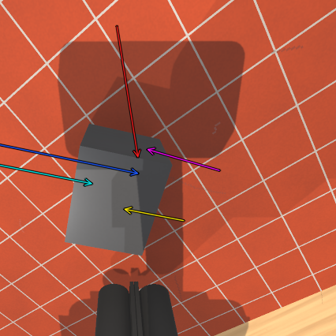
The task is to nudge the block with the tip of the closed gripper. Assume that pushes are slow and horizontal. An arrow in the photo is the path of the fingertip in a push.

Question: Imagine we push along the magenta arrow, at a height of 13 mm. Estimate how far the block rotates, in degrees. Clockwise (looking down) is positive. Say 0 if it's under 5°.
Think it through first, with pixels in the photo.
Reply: The push goes from [219, 170] to [147, 149].
In the photo, it goes mostly left.
The center of mass is at [114, 187].
The push's line passes above the center of mass.
Pushing left, above the center of mass, turns it counterclockwise.
Answer: -45
